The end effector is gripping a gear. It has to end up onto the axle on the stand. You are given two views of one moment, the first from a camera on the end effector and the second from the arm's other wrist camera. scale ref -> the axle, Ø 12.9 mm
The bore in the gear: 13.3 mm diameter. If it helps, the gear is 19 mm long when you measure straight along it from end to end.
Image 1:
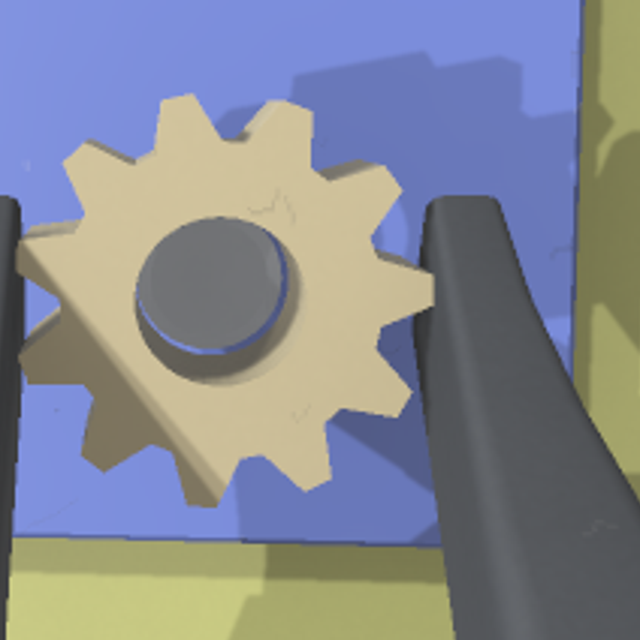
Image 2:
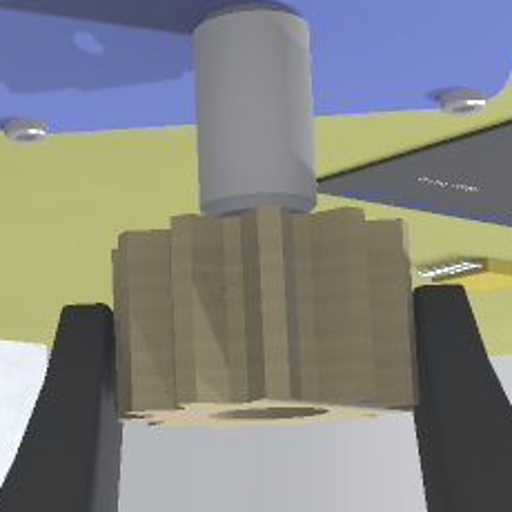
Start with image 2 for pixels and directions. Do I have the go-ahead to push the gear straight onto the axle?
Yes. It's lined up and straight, so push it straight on.
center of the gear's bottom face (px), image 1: (211,279)
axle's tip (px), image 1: (209,278)
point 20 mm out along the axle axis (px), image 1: (218,300)
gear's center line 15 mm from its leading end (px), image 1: (218,296)
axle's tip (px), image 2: (258,218)
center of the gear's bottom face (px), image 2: (258,240)
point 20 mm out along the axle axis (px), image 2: (267,398)
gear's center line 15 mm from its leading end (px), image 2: (265,375)
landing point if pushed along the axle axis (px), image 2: (257,218)
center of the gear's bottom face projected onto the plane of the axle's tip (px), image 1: (210,277)
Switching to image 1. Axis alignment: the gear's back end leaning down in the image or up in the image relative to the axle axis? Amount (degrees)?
0°
